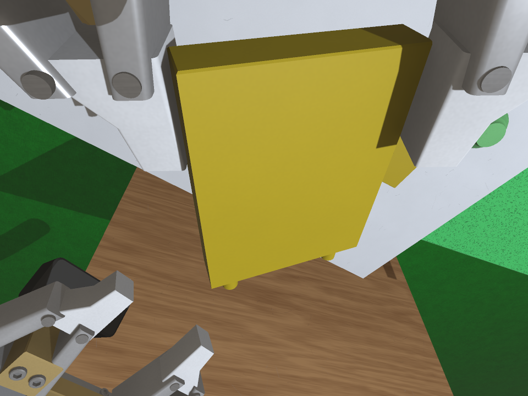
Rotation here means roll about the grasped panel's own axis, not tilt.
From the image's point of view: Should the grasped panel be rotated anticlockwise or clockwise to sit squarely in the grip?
clockwise
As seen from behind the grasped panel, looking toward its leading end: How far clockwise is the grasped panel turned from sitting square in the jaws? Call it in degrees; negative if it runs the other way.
-19
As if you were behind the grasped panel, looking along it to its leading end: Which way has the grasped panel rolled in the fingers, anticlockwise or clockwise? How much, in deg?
anticlockwise, 19 degrees
